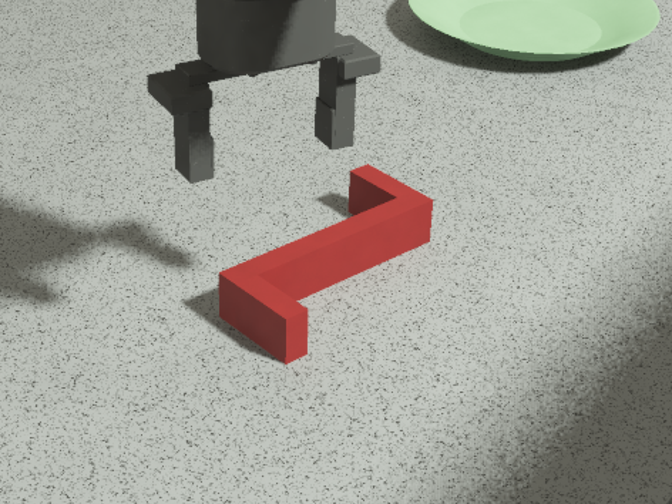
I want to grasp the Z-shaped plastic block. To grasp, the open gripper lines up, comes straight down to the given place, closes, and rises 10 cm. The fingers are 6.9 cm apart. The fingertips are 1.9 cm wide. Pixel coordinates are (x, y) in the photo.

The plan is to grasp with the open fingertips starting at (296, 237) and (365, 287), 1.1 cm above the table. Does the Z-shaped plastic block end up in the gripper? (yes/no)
yes
